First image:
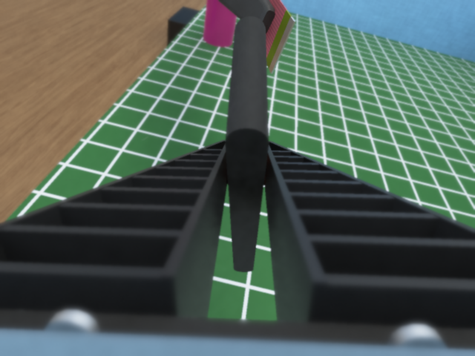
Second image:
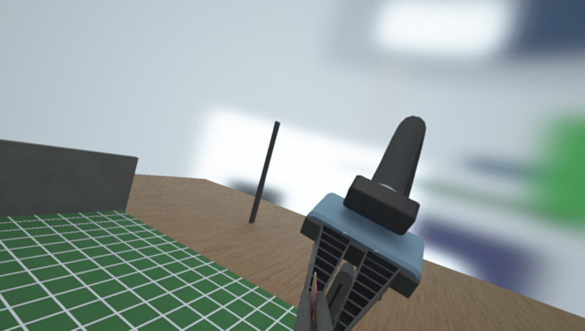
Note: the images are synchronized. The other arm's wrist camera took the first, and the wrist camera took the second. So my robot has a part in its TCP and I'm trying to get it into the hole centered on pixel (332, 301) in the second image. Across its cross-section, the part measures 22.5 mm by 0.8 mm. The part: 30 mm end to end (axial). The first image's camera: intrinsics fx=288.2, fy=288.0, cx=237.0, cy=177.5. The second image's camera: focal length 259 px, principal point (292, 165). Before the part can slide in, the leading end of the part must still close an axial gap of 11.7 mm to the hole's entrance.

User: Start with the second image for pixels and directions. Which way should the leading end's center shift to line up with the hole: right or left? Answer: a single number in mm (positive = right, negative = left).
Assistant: 11
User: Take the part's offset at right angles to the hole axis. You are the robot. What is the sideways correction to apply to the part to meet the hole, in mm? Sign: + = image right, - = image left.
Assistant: +11 mm
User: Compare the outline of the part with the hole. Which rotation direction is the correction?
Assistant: Clockwise
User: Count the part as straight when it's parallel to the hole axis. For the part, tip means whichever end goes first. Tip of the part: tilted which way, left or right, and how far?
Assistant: 10.2° to the left
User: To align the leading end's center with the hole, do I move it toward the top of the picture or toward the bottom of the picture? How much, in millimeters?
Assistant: 8 mm down
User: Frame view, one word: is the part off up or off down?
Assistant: up
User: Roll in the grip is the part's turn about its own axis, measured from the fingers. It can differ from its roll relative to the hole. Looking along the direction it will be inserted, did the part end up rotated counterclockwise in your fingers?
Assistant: No
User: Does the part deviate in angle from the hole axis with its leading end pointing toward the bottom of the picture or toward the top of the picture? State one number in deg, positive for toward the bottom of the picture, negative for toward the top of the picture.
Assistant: -9.8
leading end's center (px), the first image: (282, 49)
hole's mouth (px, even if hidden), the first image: (249, 69)
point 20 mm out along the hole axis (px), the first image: (250, 40)
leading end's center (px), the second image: (312, 290)
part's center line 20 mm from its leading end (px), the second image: (312, 305)
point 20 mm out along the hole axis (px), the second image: (328, 310)
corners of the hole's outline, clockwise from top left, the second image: (339, 283), (342, 285), (324, 319), (322, 317)
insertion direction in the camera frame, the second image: [0.25, 0.24, 0.94]
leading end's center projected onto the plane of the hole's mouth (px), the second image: (315, 287)
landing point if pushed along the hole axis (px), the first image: (284, 67)
